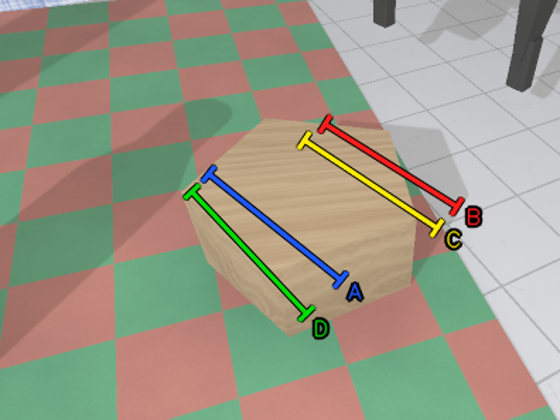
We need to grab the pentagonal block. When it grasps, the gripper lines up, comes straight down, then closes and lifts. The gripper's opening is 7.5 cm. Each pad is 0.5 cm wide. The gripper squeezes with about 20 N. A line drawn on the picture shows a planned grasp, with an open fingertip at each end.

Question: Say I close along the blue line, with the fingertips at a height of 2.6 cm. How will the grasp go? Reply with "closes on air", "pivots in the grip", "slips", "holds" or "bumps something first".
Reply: holds
